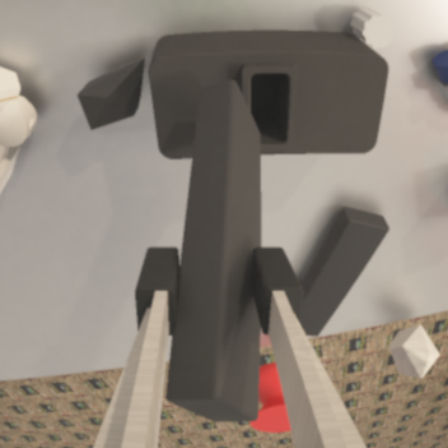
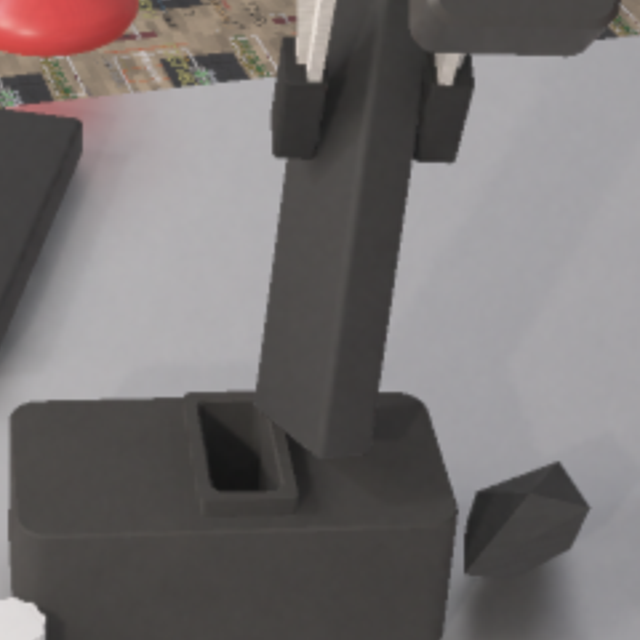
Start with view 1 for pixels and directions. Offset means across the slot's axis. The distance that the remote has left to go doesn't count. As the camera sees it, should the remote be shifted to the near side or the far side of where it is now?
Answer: the far side

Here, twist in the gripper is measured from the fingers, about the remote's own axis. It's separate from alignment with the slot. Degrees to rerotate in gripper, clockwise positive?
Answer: +24°

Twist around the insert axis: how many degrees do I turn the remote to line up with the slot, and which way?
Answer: 20°, clockwise

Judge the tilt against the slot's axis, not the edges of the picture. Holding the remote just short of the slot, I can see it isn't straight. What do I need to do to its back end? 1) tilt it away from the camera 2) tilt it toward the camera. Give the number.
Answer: 2

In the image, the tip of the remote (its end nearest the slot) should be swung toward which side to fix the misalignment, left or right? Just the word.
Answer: left

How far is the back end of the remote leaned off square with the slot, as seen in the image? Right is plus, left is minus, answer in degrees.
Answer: -10°

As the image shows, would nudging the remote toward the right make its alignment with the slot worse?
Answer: No

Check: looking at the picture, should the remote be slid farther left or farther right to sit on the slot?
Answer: Farther right
